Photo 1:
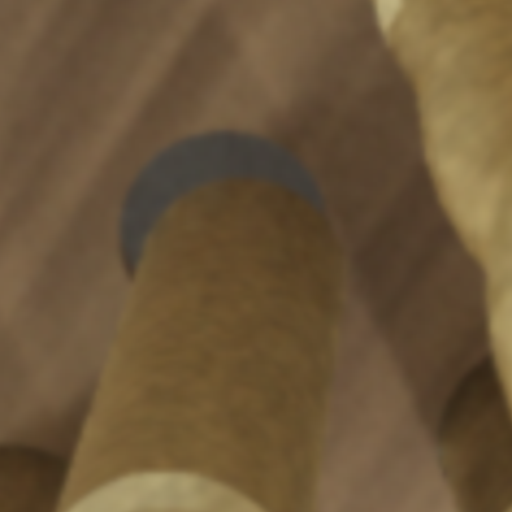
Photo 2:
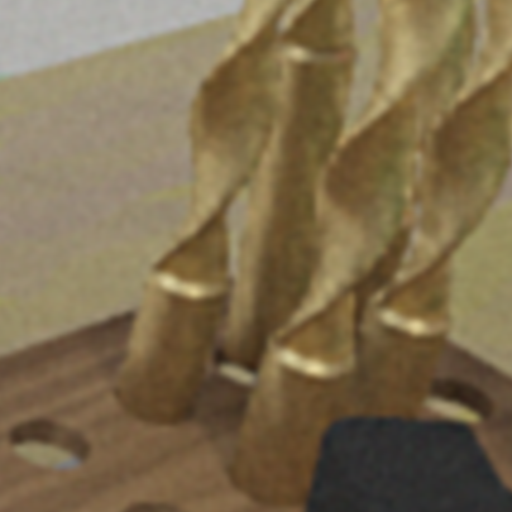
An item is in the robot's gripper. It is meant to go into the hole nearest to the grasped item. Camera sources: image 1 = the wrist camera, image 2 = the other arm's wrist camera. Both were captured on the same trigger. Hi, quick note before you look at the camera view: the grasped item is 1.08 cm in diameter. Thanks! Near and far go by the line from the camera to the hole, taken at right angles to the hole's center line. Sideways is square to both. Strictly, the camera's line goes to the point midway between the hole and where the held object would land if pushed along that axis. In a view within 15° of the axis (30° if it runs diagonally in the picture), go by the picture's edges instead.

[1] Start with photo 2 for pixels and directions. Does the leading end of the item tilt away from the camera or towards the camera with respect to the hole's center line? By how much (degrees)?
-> 0°
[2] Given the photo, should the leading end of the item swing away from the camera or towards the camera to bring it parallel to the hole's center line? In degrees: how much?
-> 0°
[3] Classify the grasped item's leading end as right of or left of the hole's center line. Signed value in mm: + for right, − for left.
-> 1.1
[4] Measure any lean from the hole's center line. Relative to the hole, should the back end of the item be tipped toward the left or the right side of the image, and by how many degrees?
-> Toward the right side, 6 degrees
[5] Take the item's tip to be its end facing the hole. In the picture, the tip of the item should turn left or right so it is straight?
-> left
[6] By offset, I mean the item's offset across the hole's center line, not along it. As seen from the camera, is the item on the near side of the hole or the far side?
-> near
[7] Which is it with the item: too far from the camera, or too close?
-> Too close to the camera, 1.5 mm.
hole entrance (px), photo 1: x=223, y=233
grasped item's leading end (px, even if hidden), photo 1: x=243, y=272
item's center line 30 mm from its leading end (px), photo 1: x=201, y=453
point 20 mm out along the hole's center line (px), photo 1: x=237, y=345
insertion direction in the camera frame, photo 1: [0.01, -0.37, 0.93]
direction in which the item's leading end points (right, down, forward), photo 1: [0.11, -0.36, 0.92]
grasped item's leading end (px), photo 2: x=260, y=360
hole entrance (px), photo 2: x=251, y=364
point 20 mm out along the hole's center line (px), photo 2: x=286, y=247
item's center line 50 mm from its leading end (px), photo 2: x=317, y=38
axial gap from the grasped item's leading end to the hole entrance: 2.0 mm
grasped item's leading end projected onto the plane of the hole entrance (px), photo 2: x=256, y=371
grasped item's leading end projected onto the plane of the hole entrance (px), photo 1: x=242, y=262
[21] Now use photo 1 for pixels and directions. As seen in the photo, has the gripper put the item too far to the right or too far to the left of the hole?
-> It has put it too far to the right.
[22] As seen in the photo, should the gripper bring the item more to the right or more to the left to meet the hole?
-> It should bring it more to the left.
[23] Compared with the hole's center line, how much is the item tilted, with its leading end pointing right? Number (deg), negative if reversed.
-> 6
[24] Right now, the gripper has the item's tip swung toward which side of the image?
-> Right
